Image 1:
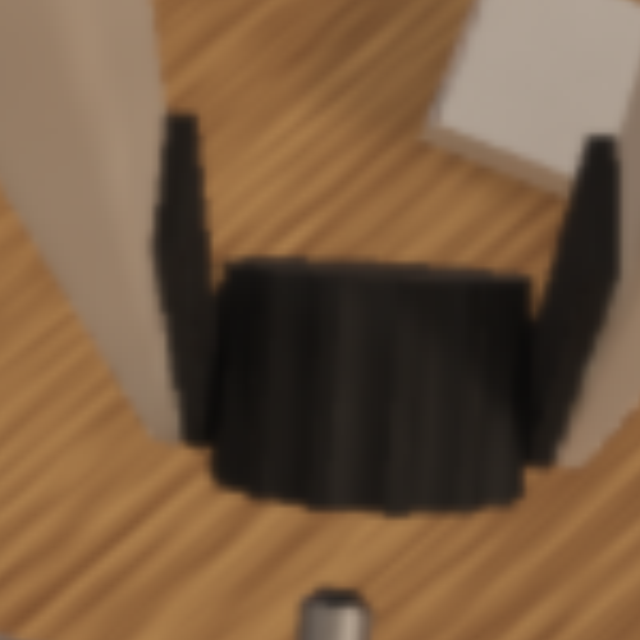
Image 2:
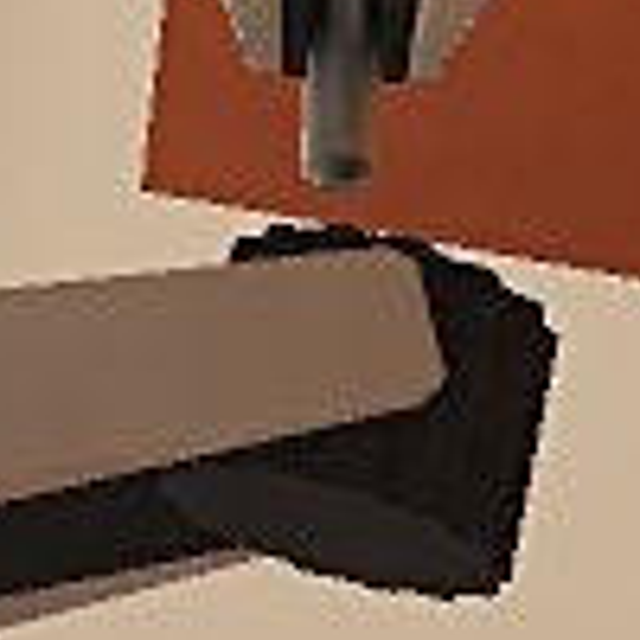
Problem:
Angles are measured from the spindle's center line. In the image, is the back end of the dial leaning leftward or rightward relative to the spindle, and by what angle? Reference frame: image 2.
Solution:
Leftward, 12°
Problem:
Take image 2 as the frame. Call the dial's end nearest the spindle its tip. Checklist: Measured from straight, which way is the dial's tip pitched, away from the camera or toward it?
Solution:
The tip is pitched 4° away from the camera.
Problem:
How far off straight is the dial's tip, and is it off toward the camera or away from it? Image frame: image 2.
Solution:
4°, away from the camera
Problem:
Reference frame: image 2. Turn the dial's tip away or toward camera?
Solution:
toward
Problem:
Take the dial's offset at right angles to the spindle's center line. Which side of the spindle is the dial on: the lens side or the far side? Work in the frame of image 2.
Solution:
the far side
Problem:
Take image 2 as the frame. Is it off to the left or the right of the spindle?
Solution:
right
